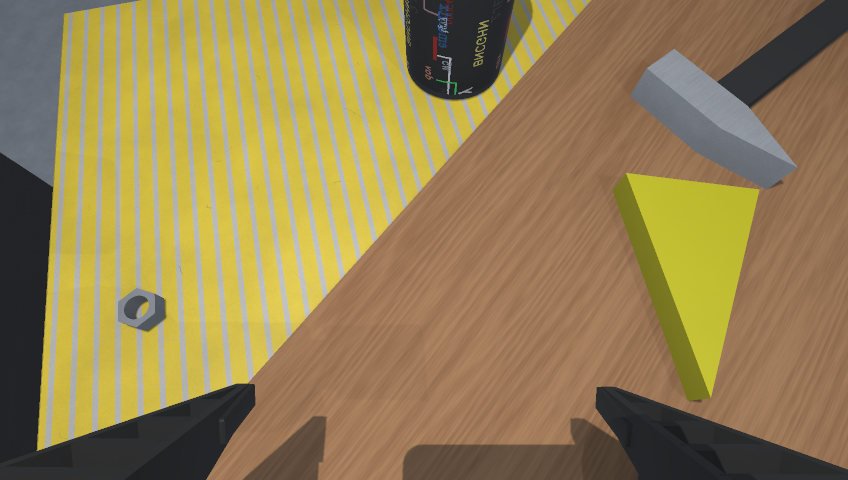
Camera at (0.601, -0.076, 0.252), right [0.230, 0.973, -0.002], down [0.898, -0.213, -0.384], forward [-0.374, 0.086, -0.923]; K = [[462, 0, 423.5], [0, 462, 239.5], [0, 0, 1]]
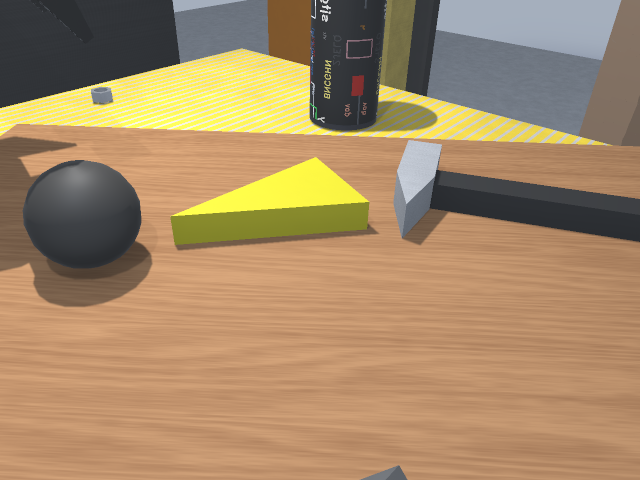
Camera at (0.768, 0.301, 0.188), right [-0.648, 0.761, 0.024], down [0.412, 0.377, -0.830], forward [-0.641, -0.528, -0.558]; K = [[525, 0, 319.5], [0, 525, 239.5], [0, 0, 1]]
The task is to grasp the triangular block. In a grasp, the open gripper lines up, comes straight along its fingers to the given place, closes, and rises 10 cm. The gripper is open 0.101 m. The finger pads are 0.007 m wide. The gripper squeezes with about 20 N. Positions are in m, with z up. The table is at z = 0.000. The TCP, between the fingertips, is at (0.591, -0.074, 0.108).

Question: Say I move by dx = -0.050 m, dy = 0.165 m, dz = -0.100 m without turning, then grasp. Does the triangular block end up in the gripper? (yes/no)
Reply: yes

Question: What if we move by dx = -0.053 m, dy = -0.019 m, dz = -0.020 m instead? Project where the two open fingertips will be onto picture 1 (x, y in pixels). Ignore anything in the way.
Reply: (211, 267) and (478, 269)

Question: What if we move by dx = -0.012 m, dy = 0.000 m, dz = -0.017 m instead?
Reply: (269, 363) and (565, 366)

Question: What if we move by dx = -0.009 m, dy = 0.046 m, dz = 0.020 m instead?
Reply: (398, 314) and (767, 317)
